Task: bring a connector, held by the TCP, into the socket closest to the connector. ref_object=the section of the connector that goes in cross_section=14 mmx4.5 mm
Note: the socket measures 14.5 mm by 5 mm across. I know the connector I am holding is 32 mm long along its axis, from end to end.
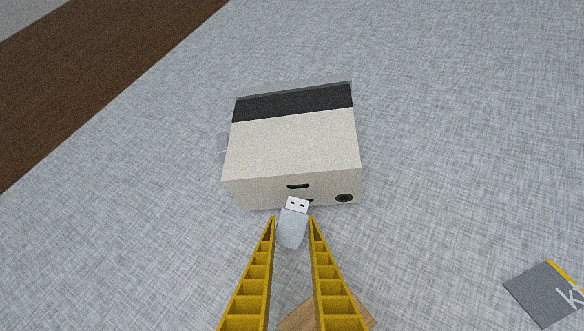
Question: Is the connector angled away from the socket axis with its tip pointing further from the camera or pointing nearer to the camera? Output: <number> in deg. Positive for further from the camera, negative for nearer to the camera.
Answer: -29
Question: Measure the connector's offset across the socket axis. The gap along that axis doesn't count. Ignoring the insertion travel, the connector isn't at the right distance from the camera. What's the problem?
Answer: It's too far from the camera.
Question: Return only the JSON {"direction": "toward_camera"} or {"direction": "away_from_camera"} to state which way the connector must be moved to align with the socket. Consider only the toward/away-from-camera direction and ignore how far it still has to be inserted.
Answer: {"direction": "toward_camera"}
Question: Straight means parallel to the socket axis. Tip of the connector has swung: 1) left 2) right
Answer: 2
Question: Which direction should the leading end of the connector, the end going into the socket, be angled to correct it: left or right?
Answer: left
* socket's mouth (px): (298,186)
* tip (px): (299,197)
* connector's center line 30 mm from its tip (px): (287,243)
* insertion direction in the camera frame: [0.02, -0.82, 0.57]
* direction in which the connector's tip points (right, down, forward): [0.26, -0.96, 0.09]
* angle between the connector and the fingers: 64°
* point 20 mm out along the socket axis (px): (298,215)
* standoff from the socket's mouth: 4.5 mm
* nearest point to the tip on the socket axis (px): (298,192)
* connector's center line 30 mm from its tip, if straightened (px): (299,243)
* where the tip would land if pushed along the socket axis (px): (299,191)
